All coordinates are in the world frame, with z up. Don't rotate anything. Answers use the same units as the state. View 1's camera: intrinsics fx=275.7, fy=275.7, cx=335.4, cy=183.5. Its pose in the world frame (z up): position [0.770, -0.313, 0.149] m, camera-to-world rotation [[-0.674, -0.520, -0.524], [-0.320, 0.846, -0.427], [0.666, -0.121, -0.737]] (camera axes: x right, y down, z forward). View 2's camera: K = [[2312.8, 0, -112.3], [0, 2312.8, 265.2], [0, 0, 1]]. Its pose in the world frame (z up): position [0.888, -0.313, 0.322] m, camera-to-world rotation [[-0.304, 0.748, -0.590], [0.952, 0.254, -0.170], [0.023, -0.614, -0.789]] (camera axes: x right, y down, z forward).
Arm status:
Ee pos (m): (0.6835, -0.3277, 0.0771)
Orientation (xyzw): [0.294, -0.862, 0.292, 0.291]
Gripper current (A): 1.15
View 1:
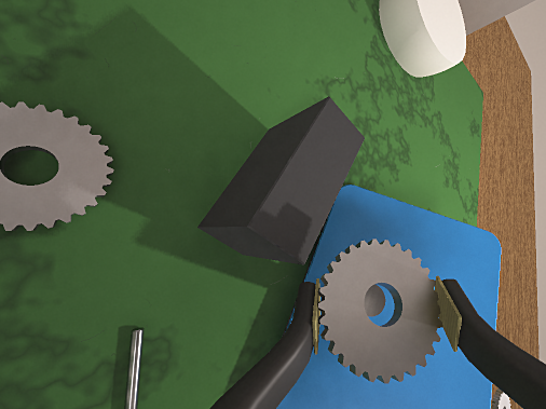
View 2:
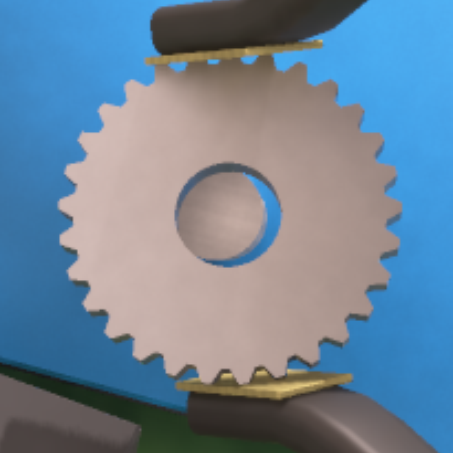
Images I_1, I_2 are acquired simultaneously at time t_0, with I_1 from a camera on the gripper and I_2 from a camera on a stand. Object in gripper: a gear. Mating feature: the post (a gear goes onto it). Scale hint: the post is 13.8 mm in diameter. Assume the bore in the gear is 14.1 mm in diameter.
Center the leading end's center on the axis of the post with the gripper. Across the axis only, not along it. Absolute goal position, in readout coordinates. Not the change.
(0.6827, -0.3308, 0.0778)
